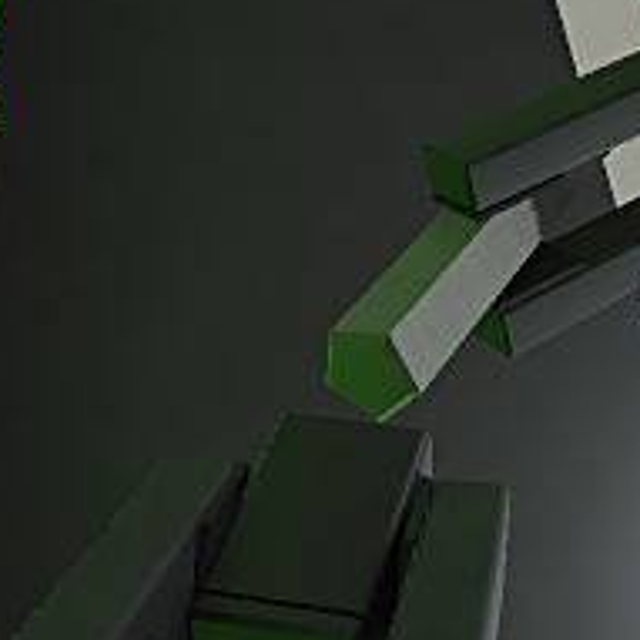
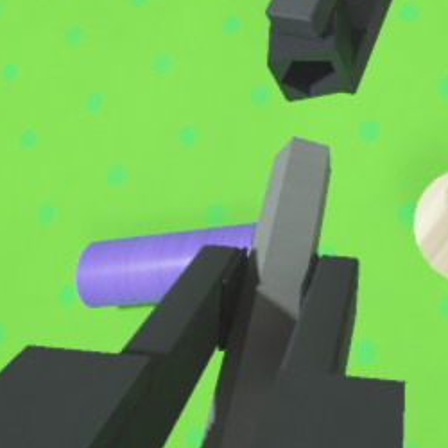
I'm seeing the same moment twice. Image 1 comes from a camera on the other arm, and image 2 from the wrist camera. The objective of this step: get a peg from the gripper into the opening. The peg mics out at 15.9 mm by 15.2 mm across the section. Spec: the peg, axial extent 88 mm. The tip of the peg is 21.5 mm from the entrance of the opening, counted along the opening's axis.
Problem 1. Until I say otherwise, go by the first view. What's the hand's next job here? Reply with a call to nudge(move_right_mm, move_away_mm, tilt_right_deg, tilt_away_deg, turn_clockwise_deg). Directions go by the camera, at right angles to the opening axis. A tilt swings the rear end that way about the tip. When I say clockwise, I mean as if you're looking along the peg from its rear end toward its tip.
nudge(4.4, -4.7, -13, 0, -12)
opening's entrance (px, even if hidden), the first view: (359, 480)
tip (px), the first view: (365, 377)
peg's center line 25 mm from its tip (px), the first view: (443, 287)
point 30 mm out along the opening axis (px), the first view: (418, 328)
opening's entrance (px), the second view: (311, 76)
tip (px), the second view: (305, 154)
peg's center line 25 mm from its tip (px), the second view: (289, 232)
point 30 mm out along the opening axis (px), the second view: (309, 170)
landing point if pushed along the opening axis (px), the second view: (307, 90)
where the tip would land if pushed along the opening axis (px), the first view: (318, 491)

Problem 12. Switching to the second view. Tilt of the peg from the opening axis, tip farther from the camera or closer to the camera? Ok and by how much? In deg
11° farther

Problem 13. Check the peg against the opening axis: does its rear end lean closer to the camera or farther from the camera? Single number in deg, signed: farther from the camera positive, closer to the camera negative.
-11
